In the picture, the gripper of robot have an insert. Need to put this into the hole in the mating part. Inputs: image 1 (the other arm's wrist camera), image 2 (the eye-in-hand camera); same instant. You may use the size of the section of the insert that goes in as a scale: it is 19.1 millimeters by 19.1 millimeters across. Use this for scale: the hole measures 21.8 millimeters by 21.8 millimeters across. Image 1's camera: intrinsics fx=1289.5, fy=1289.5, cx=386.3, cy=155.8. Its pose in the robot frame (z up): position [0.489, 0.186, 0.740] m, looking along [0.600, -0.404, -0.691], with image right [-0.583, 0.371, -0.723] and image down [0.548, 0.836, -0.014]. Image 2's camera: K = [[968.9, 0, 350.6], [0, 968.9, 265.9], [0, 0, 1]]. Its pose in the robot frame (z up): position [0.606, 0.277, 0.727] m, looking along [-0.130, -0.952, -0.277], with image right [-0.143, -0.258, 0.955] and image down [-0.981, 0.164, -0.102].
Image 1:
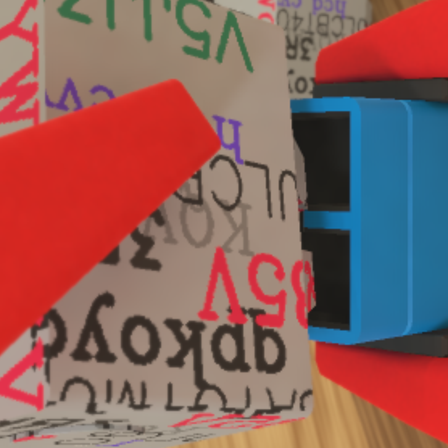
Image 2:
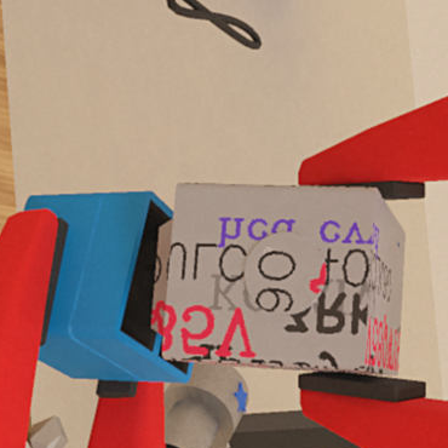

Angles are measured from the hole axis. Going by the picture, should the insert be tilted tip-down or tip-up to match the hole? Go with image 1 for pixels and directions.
tip-up
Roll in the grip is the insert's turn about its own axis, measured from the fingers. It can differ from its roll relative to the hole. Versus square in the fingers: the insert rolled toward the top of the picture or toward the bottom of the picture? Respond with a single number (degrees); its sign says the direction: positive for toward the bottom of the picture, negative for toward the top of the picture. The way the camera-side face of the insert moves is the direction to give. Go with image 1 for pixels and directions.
9
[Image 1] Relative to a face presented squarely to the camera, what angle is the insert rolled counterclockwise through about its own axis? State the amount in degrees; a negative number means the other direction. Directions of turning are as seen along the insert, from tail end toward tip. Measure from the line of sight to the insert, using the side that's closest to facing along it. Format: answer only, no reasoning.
20
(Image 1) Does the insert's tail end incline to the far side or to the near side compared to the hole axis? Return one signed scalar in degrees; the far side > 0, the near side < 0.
1
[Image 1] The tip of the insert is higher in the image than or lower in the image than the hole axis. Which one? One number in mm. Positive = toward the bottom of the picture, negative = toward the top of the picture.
3
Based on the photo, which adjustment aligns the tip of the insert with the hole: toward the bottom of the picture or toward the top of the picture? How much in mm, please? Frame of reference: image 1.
3 mm up
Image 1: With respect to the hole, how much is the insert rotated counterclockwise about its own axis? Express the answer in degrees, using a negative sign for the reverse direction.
16
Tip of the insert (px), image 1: (257, 247)
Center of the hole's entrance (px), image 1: (272, 217)
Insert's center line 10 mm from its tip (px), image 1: (186, 236)
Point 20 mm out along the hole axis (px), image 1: (127, 225)
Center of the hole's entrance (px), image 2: (169, 290)
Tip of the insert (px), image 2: (172, 282)
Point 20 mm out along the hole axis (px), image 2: (277, 290)
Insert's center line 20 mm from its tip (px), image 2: (289, 288)
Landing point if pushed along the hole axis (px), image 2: (160, 282)
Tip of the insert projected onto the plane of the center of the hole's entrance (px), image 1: (272, 246)
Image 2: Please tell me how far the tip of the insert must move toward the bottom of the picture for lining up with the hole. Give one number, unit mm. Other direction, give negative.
1
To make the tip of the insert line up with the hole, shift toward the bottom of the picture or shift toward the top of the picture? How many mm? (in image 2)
1 mm down
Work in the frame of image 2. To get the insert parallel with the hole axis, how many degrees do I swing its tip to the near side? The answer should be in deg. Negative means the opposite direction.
-10
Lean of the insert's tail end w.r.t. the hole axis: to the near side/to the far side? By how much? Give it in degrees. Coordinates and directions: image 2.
10° to the far side
